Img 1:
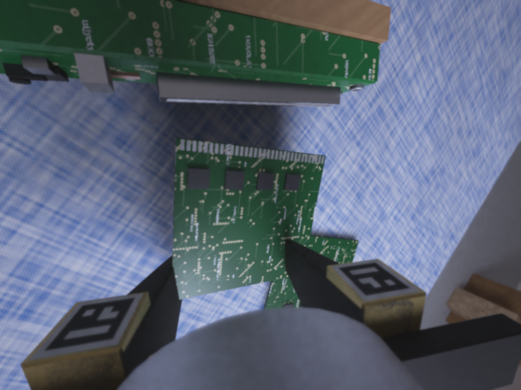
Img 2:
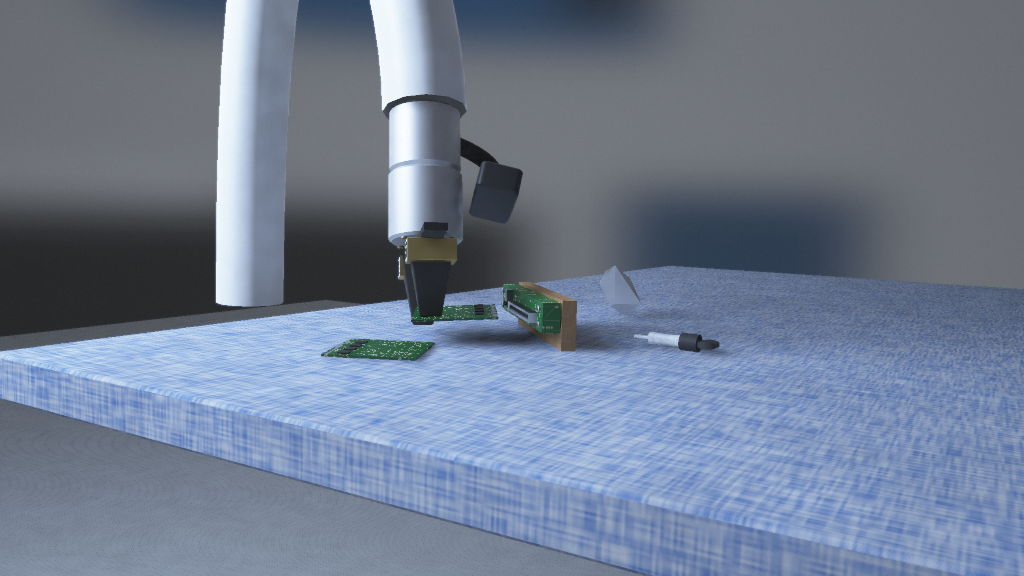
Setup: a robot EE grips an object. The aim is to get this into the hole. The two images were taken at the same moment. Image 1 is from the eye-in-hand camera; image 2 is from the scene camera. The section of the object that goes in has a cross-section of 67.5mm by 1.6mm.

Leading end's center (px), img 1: [263, 147]
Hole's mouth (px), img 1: [261, 103]
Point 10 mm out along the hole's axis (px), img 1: [262, 130]
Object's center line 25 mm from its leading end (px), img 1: [256, 206]
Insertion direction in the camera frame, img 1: [-0.05, -0.97, -0.25]
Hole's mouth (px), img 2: [517, 311]
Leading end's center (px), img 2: [496, 311]
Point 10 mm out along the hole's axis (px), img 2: [505, 311]
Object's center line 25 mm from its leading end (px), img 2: [464, 312]
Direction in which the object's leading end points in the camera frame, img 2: [1.00, -0.03, 0.06]
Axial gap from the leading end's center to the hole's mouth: 1.7 cm
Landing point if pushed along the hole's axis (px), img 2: [517, 311]
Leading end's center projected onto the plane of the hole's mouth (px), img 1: [261, 103]
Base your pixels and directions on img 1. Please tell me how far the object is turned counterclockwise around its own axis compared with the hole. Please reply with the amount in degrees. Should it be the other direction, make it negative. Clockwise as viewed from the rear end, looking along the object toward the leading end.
-1
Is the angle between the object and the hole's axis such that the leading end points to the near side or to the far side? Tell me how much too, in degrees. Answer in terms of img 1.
1° to the far side
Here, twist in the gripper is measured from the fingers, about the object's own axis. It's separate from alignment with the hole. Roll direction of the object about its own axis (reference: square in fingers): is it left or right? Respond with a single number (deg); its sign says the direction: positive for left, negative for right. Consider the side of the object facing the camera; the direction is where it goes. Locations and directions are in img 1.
-16
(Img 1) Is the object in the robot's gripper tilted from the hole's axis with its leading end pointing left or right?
Right
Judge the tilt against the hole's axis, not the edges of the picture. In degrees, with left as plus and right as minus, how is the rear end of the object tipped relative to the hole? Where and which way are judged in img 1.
+9°
